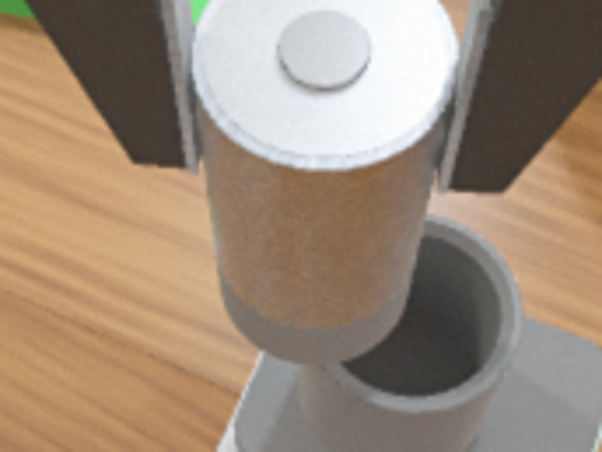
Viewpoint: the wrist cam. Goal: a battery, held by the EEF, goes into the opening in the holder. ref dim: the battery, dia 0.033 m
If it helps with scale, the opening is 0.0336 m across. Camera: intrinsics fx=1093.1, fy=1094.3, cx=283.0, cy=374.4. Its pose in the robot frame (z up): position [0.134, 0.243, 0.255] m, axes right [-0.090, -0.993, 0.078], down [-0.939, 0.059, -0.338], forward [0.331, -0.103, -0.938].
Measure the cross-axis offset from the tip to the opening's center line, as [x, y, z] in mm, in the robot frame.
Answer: [-1.8, -18.2, 1.5]

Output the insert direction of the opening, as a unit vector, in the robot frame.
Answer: [-0.04, -0.08, -1.00]

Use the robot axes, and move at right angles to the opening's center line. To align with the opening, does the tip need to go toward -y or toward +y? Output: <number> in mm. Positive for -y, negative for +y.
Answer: 18.2

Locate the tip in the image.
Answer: (314, 278)

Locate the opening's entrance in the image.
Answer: (412, 308)

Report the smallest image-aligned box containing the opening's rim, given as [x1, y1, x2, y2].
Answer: [321, 228, 503, 393]

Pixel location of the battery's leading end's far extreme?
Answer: (327, 197)

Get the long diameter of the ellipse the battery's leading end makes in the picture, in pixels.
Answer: 189 px

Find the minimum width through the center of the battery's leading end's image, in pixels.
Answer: 169 px

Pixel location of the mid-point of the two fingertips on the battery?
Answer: (319, 159)

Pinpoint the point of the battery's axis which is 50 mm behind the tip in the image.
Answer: (322, 106)

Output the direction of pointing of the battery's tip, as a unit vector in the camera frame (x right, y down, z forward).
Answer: [0.00, 0.37, 0.93]

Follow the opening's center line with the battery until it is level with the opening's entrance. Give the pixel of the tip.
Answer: (312, 307)

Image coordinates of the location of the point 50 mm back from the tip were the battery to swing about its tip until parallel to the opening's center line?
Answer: (322, 106)
